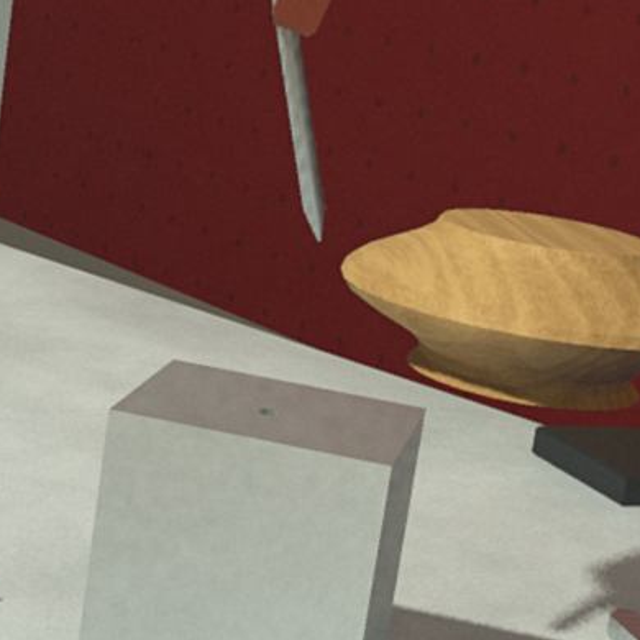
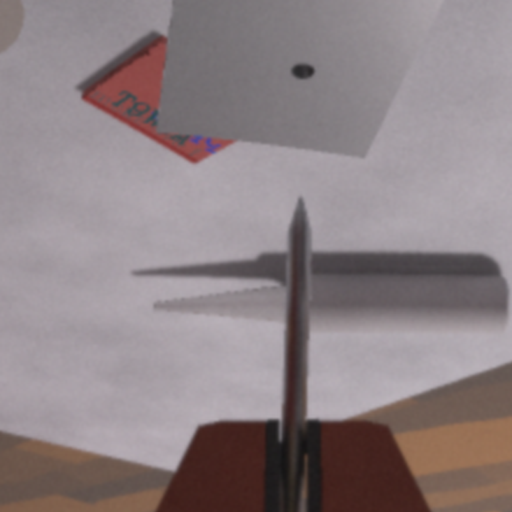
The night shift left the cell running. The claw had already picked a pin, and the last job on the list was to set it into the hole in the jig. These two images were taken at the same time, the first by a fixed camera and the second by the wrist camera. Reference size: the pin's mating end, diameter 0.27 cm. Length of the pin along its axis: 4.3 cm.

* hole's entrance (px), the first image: [266, 411]
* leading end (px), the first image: [319, 241]
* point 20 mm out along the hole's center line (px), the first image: [289, 254]
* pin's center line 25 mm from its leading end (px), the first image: [289, 36]
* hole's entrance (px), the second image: [302, 71]
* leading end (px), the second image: [300, 196]
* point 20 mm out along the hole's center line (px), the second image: [301, 197]
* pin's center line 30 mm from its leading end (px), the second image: [292, 465]
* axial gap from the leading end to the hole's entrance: 22.2 mm
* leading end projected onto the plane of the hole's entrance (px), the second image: [302, 54]
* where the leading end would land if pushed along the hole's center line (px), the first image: [292, 415]

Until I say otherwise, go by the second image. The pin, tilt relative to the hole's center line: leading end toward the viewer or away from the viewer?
toward

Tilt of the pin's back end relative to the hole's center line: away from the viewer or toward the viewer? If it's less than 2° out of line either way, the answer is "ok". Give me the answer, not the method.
away

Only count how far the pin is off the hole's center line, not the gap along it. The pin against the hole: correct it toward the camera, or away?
away

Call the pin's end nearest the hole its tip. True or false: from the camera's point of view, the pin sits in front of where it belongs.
True

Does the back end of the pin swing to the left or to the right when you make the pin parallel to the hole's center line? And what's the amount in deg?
right, 1°
